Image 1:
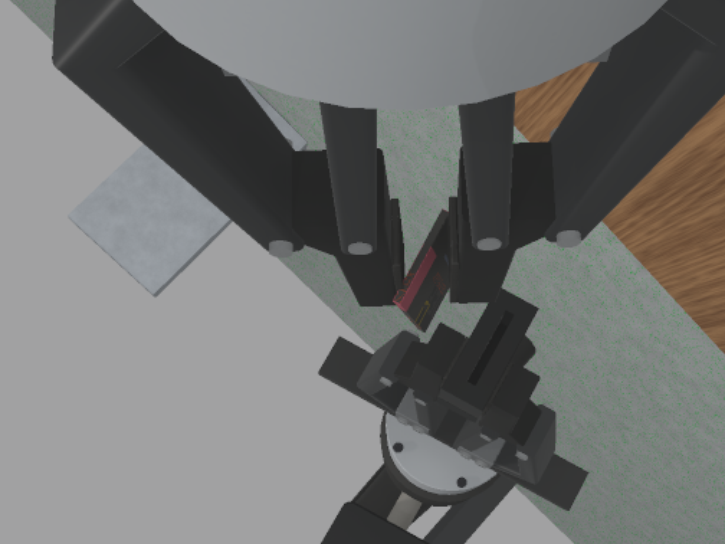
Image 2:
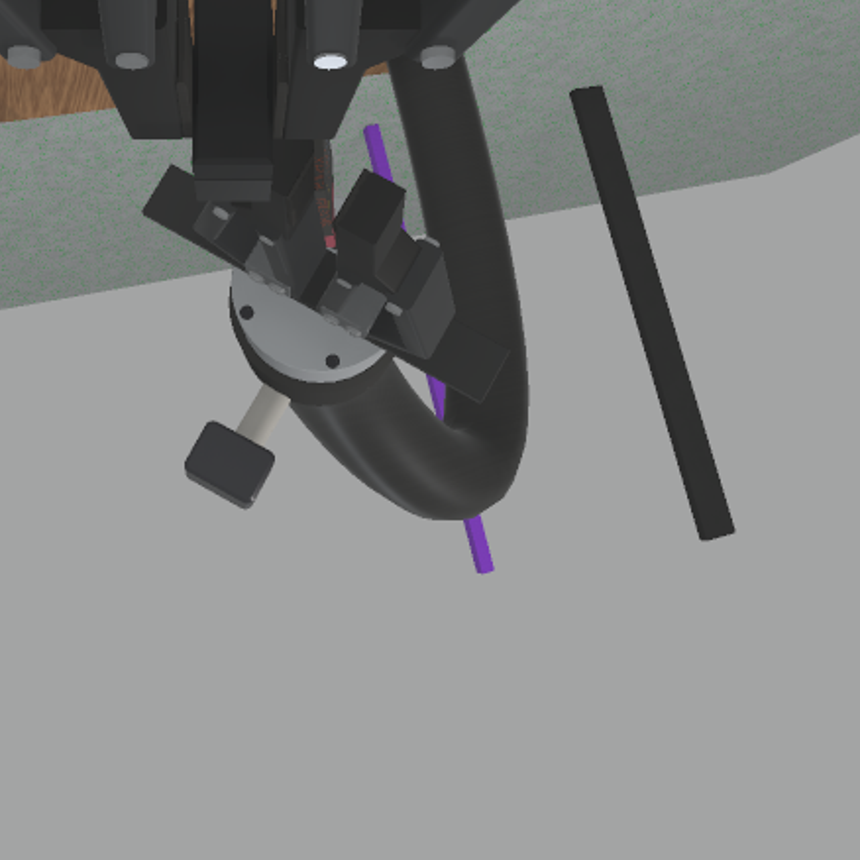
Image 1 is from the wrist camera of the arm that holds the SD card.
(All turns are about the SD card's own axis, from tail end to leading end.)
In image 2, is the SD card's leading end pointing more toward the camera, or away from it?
Toward

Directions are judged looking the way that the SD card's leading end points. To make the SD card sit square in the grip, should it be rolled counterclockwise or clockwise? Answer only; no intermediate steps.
Counterclockwise
